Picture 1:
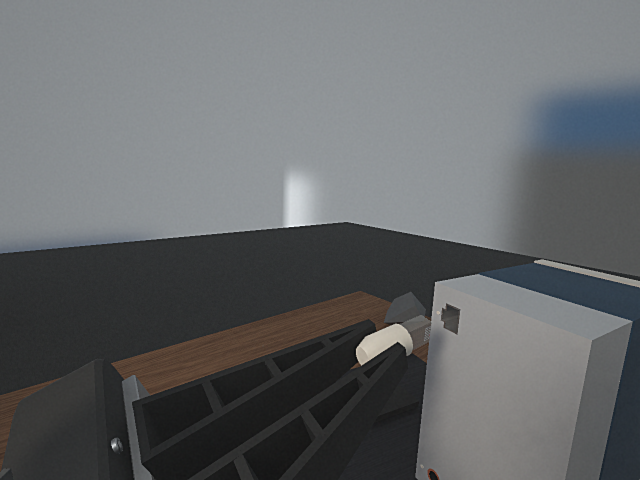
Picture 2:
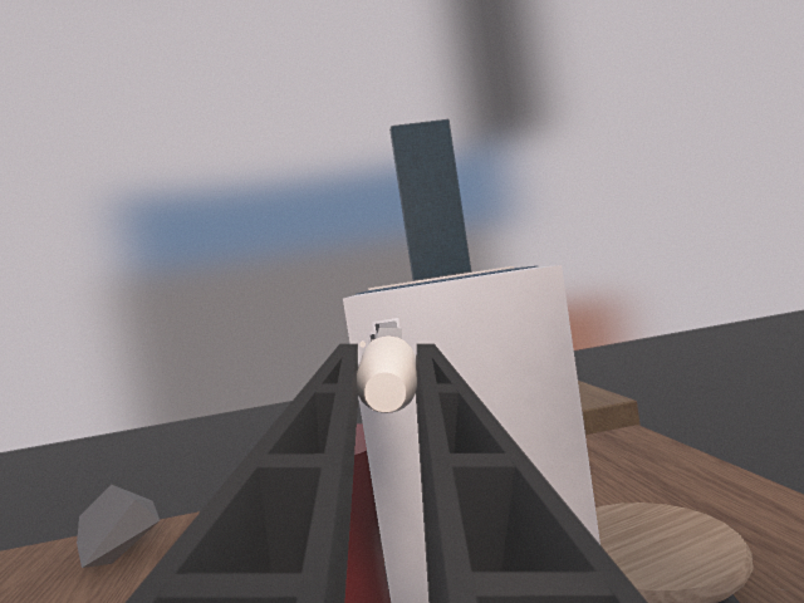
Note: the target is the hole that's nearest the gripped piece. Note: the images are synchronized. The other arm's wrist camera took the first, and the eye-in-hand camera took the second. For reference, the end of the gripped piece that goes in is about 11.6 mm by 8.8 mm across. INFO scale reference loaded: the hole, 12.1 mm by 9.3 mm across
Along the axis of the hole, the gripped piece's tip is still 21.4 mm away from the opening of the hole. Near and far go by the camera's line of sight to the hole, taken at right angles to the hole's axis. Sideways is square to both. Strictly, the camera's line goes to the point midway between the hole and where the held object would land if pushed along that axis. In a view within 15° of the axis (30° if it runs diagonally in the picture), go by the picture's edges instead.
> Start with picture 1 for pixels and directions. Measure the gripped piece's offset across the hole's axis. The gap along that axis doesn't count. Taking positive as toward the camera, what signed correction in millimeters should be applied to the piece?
-1.8 mm
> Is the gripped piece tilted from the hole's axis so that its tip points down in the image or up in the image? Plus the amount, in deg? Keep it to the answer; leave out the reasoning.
Up, 6.9°
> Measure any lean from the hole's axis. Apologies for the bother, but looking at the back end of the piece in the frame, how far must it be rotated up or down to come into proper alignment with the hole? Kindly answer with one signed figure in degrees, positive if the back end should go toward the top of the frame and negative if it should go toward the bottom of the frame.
+6.9°
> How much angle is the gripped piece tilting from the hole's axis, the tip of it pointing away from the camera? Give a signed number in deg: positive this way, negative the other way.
-4.2
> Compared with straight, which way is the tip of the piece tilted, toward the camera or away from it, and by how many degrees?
Toward the camera, 4.2°
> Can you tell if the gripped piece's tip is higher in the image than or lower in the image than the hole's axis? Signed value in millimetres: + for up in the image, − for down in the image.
-1.0
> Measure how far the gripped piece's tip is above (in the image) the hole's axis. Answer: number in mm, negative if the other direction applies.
-1.0
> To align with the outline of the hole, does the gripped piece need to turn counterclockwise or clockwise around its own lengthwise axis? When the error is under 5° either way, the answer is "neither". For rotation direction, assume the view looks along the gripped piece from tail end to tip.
Counterclockwise
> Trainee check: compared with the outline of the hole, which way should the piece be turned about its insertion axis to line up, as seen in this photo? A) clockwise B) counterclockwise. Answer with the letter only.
B
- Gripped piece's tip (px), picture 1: [425, 328]
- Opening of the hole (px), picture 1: [451, 318]
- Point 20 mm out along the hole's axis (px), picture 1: [424, 326]
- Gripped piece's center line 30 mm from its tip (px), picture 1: [376, 350]
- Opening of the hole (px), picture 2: [388, 340]
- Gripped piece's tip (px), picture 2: [390, 347]
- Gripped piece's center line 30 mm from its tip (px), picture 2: [386, 380]
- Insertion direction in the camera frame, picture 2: [0.05, -0.06, 1.00]
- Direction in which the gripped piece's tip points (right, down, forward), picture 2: [0.02, -0.20, 0.98]
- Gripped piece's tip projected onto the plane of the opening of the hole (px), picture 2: [394, 339]
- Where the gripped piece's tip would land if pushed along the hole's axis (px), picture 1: [455, 319]
